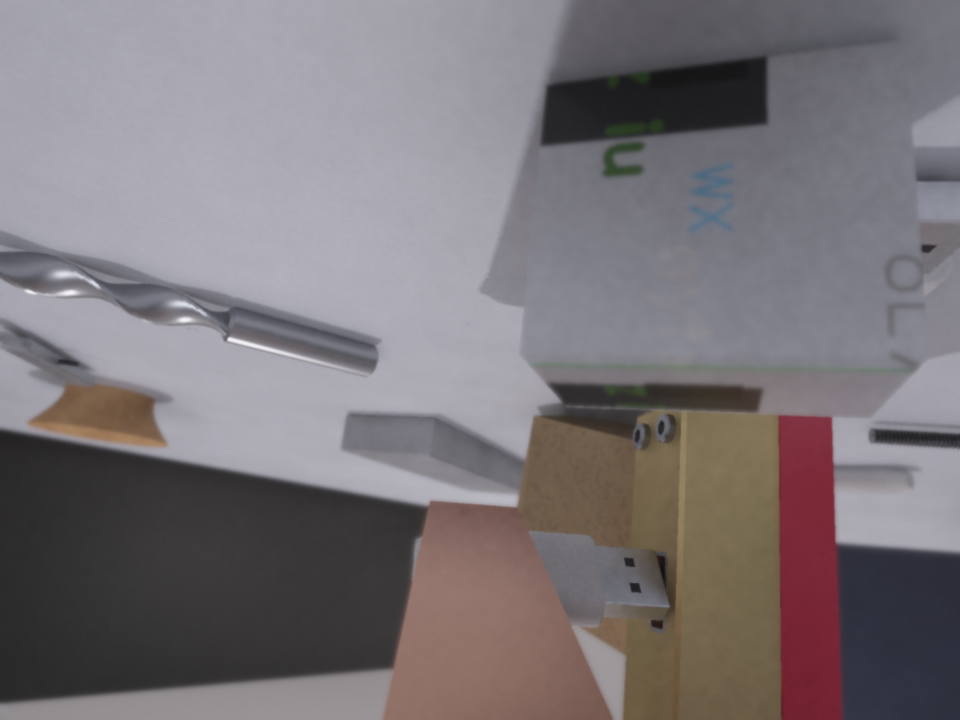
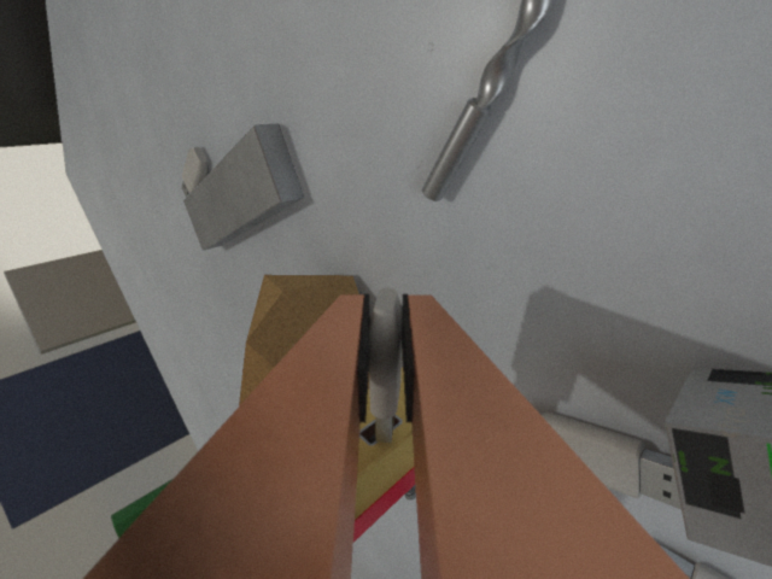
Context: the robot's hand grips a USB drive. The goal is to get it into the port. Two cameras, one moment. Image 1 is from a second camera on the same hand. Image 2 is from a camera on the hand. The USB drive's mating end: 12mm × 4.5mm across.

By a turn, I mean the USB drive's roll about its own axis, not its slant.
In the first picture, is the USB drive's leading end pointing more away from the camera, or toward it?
away
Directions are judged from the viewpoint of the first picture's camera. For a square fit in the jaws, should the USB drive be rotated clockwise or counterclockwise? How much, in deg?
7.1° counterclockwise
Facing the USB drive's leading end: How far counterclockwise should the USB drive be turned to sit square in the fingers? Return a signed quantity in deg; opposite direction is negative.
-7.1
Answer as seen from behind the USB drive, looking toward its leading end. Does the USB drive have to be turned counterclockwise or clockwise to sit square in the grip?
counterclockwise
